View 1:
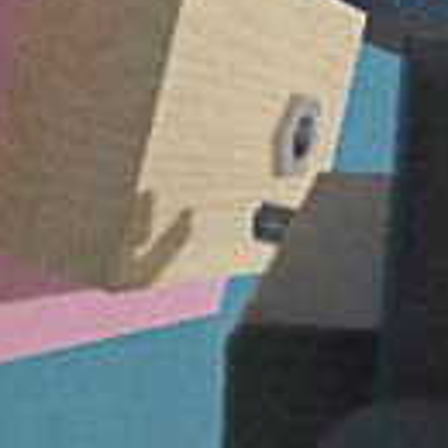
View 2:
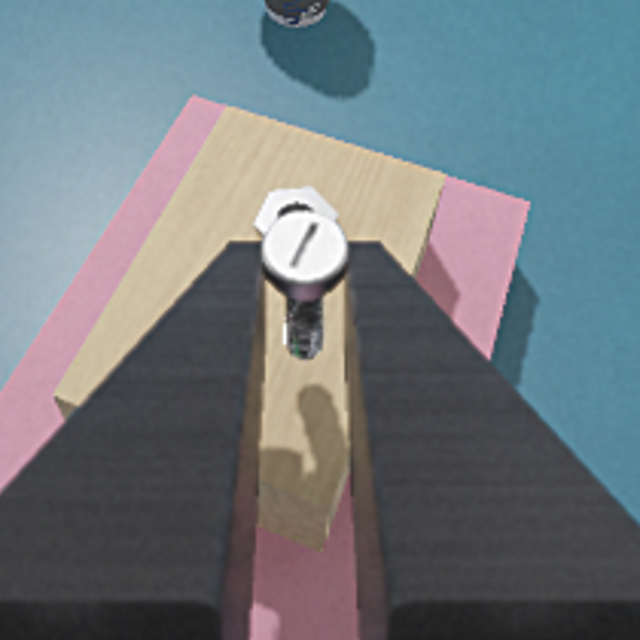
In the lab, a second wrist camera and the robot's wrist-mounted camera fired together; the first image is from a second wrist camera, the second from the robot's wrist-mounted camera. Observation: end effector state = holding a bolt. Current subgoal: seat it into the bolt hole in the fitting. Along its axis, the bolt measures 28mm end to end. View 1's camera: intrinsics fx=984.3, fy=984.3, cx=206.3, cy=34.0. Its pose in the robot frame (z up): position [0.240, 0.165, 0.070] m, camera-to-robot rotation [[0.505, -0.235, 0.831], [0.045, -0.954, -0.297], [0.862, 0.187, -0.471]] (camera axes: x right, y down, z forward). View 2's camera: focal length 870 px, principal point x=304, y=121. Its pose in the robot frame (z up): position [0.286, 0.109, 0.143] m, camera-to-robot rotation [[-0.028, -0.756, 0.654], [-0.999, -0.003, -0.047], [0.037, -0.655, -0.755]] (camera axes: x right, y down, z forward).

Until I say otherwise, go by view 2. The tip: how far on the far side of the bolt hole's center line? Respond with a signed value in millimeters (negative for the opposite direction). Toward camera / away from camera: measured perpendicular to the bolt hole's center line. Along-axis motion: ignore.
-28.2
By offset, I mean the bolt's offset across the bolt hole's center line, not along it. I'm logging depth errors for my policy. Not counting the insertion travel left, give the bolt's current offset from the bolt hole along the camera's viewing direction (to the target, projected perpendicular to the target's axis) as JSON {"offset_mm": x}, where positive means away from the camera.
{"offset_mm": -28.2}
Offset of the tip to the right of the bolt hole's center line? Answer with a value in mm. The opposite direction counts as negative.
2.7
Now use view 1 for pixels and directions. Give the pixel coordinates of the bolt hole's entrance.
x=302, y=137
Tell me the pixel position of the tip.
x=260, y=219
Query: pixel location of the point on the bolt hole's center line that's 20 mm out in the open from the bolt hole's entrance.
x=421, y=168
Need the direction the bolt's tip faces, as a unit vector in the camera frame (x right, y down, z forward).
[-0.86, -0.15, 0.48]
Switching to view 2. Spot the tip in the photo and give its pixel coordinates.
x=304, y=344
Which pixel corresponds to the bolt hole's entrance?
x=296, y=218
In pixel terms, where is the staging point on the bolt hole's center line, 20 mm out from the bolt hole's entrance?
x=300, y=149
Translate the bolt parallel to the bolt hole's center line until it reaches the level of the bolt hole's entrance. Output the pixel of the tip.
x=303, y=364
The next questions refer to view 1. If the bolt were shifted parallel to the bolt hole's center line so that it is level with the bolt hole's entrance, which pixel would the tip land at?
x=215, y=206
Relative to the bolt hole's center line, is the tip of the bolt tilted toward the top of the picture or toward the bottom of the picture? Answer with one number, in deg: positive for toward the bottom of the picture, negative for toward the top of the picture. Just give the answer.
1.9
